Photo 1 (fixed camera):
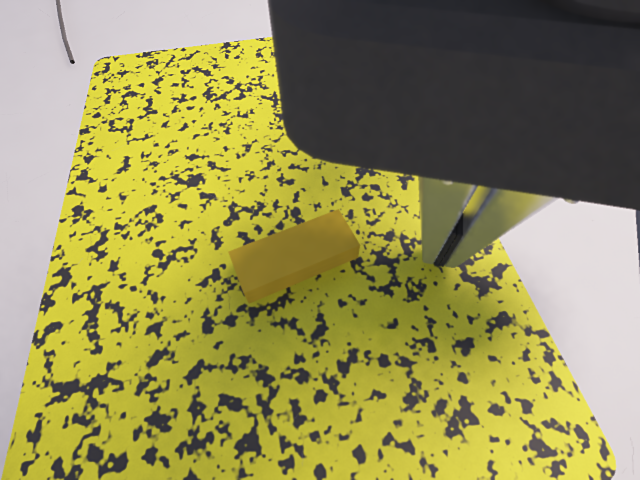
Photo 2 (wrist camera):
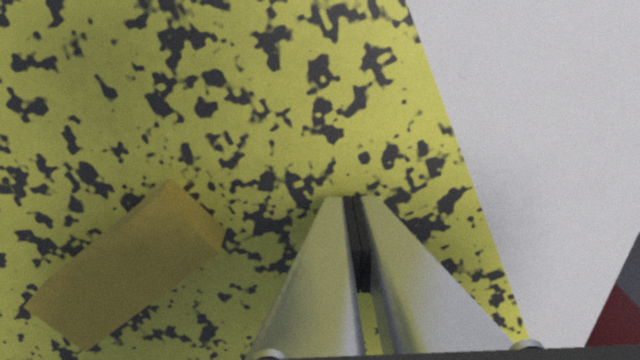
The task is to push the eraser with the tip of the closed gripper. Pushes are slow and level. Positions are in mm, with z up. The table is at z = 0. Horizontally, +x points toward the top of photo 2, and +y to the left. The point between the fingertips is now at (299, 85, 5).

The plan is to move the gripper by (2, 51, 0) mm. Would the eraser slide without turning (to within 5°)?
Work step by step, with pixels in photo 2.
The push goes from (351, 214) to (177, 209).
In photo 2, it goes mostly left.
The center of mass is at (126, 267).
The push's line passes above the center of mass.
Pushing left, above the center of mass, turns it counterclockwise.
Answer: No.

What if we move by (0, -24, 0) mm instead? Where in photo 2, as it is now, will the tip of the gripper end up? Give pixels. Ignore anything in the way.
(431, 213)

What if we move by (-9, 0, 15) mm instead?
(354, 270)

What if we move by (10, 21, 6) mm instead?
(278, 195)
